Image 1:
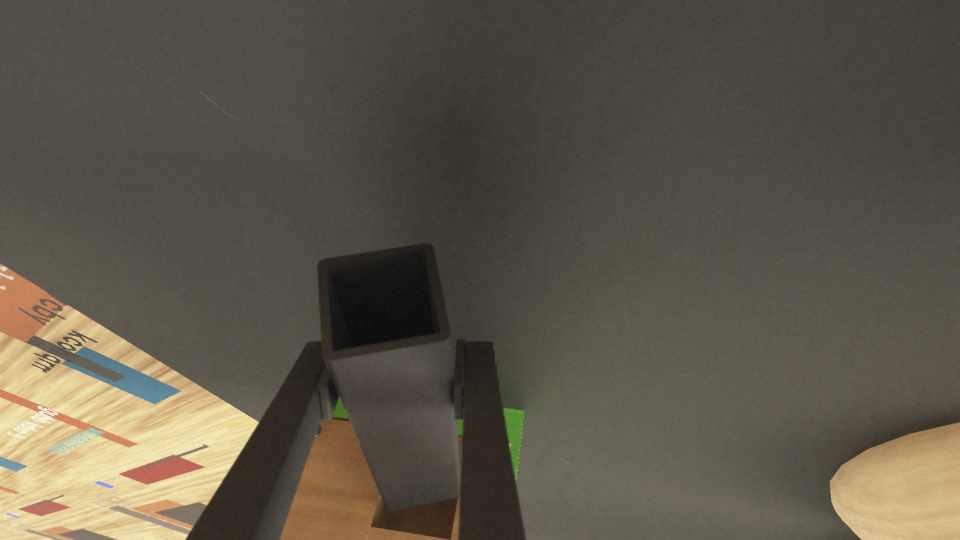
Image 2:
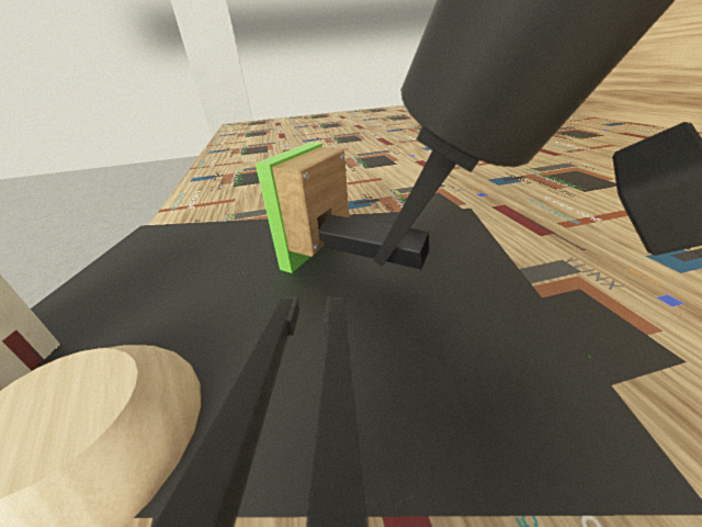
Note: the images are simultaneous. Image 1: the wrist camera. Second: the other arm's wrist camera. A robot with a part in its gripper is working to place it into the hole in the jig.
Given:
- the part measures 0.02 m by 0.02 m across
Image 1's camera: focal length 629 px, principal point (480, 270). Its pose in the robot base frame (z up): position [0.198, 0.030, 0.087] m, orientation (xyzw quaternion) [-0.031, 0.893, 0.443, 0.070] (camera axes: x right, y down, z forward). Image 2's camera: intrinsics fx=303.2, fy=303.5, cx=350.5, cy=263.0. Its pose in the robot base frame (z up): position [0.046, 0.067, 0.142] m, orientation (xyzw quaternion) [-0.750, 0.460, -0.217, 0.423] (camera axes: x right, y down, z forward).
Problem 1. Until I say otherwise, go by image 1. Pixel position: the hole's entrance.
(419, 492)

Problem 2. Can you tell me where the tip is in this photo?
(419, 466)

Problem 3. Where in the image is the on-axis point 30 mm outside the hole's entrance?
(407, 448)

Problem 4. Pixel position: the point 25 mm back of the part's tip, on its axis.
(411, 429)

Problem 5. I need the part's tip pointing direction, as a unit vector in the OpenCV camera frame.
[0.00, 0.60, 0.80]

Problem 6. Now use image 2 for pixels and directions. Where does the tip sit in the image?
(327, 231)

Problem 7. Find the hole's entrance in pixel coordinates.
(325, 224)

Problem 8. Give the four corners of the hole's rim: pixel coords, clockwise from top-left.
(316, 217), (331, 207), (333, 230), (320, 241)

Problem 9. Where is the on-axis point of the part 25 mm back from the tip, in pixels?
(355, 236)

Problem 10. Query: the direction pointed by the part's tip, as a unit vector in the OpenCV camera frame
[-0.87, -0.21, 0.45]

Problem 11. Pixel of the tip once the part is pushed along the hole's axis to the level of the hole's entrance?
(327, 231)

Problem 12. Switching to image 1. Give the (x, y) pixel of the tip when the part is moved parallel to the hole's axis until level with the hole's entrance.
(419, 466)

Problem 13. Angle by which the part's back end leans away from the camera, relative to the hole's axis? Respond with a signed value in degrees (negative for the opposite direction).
-1

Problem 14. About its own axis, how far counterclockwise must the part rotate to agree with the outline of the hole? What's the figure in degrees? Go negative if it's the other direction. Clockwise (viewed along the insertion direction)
-20

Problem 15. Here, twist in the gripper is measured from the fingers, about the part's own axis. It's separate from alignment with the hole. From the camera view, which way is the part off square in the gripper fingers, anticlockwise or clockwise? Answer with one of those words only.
anticlockwise

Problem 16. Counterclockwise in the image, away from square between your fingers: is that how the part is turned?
Yes

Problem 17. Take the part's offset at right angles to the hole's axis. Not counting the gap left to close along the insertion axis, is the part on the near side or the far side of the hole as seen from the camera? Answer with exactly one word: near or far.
far

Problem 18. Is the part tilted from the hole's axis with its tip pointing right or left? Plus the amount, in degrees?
0°

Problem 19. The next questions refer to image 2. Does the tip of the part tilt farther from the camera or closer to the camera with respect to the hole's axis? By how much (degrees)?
1° farther
